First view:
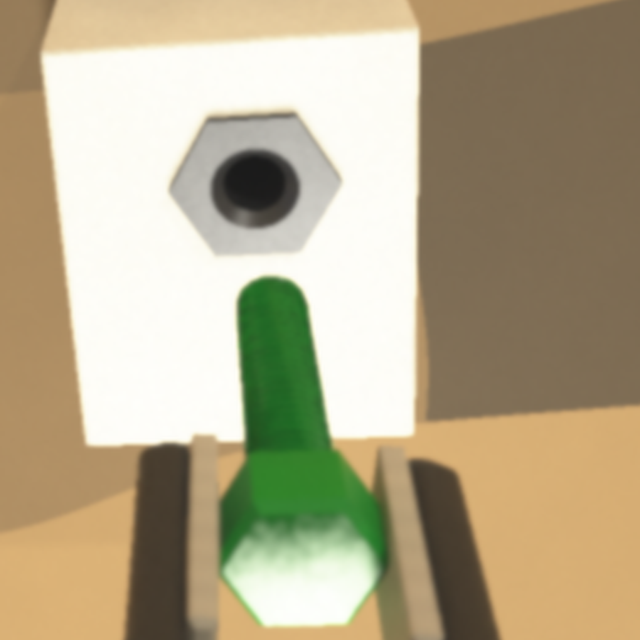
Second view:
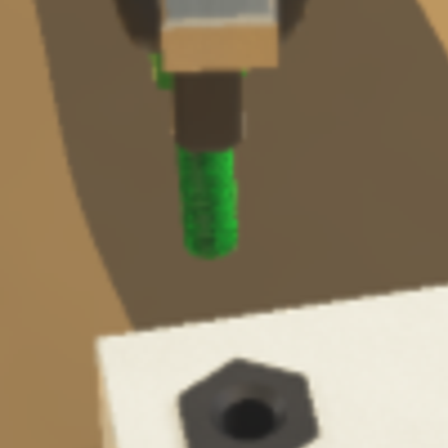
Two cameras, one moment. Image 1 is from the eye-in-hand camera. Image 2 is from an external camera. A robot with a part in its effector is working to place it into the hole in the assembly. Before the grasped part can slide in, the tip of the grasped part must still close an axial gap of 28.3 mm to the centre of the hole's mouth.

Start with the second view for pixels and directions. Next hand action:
Shift the part 3.5 mm right. Then push it straight in.
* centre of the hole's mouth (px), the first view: (255, 189)
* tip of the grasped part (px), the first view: (271, 304)
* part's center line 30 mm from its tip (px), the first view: (301, 553)
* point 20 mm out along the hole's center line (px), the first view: (263, 290)
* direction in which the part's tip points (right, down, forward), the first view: [0.07, -0.42, 0.90]
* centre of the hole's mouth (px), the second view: (248, 412)
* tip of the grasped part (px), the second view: (210, 241)
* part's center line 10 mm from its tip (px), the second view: (206, 175)
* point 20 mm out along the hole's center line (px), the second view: (244, 291)
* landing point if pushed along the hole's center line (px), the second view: (217, 414)
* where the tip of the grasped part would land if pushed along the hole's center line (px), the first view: (258, 157)
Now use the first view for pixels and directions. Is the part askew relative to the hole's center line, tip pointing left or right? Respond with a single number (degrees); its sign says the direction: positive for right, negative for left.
-1
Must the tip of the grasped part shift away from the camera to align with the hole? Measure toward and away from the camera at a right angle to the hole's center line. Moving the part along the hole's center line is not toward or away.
yes
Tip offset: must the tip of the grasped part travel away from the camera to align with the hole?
yes
